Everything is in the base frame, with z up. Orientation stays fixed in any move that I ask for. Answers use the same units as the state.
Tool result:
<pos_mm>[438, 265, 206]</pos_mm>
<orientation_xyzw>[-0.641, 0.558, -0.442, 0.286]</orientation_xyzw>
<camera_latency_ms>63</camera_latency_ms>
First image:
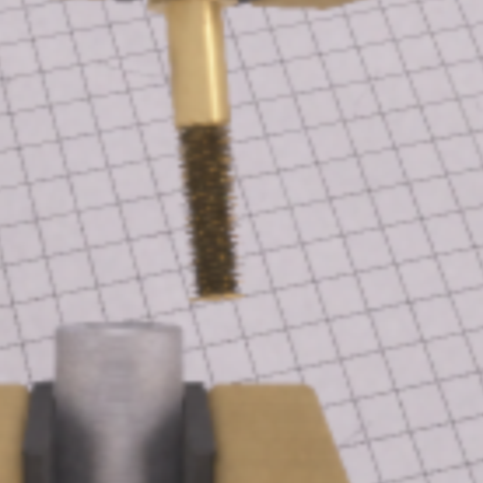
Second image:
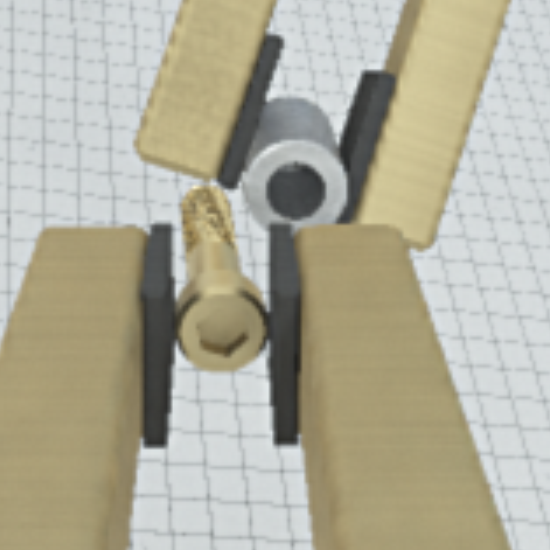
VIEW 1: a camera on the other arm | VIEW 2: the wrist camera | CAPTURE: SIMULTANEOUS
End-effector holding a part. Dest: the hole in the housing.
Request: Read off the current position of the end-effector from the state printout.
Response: [438, 265, 206]
